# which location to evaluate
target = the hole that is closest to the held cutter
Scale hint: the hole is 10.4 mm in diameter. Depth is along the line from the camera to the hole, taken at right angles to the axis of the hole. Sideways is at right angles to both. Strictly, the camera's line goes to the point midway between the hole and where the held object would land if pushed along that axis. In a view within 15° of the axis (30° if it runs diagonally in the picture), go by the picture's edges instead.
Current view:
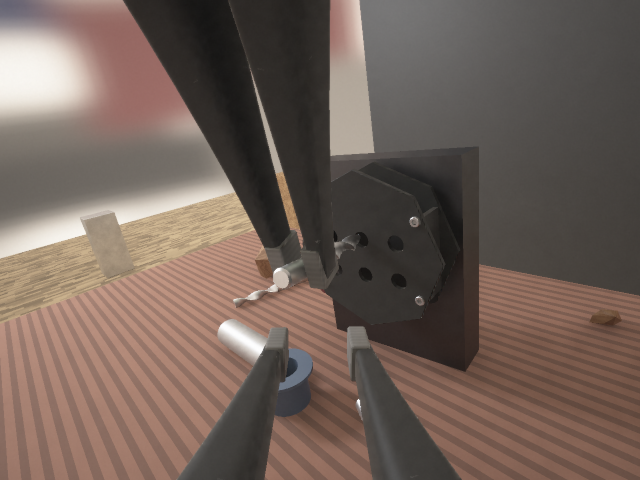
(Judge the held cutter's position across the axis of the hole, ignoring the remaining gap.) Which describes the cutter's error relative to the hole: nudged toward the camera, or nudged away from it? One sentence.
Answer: It's nudged away from the camera.
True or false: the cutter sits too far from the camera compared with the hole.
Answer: True
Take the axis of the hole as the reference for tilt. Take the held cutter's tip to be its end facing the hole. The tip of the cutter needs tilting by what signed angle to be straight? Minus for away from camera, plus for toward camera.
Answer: +18°
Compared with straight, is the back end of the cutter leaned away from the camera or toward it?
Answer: Toward the camera
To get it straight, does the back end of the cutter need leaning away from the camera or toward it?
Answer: Away from the camera
